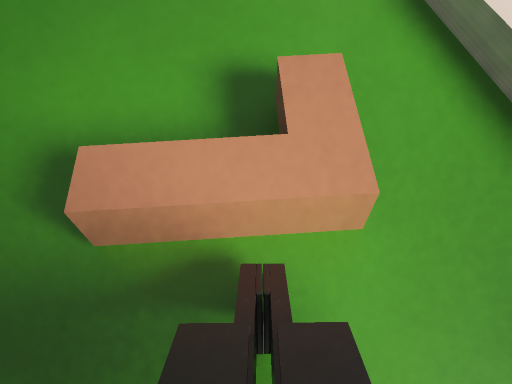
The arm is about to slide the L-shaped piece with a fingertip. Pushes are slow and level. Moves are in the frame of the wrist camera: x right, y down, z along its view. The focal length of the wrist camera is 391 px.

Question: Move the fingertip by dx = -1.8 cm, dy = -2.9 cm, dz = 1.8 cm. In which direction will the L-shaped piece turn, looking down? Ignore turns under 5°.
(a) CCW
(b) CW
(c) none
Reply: b

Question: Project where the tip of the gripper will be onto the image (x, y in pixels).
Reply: (207, 191)

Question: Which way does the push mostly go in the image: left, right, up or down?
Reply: up

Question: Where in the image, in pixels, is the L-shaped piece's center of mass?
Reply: (253, 165)

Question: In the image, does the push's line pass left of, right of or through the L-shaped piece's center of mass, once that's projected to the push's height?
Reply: Left of it
